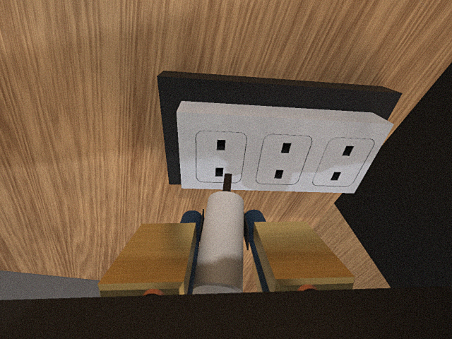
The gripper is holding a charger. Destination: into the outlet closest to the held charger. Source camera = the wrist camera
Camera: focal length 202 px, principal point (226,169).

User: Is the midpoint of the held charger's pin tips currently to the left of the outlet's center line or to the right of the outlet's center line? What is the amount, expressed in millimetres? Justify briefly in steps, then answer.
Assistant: Tip at (227,190), outlet at (220,159)
Gap along the axis ≈ 27.6 mm
Pushed straight in, it lands at (225,164)
Its miss has a component of 5.3 px right
Scale that way ≈ 1.43 px/mm
Offset = 5.3 / 1.43 = 3.7 mm
So: Right, 3.7 mm

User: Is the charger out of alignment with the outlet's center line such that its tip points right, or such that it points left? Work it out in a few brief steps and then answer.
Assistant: Tip at (227,190)
50 mm back along its center line: (219,280)
If it were straight, that would be at (233,274)
The difference has a component of 15.1 px left
At about 2.51 px/mm, that's 15.1 / 2.51 = 6.0 mm
Its rear end leans asin(6.0 / 50) = 7° that way, so its tip points right
So: Right

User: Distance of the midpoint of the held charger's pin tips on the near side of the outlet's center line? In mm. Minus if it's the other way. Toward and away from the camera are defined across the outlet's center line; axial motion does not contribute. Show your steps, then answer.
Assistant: Tip at (227,190), outlet at (220,159)
Gap along the axis ≈ 27.6 mm
Pushed straight in, it lands at (225,164)
Its miss has a component of 5.8 px to the far side
Scale that way ≈ 1.2 px/mm
Offset = 5.8 / 1.2 = 4.8 mm
So: -4.8

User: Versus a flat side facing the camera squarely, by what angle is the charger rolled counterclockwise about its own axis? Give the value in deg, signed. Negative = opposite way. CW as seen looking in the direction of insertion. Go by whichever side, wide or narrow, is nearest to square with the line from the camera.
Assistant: 2

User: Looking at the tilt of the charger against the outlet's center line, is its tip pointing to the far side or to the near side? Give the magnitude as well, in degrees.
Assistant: Near side, 5°

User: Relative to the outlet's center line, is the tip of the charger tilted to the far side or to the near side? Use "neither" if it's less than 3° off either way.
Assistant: Near side

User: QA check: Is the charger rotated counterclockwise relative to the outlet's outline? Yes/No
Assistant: Yes

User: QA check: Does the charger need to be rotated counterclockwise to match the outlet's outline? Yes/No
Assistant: No
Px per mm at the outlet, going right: 1.4
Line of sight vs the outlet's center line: 32°
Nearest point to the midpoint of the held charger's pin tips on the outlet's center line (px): (220,184)
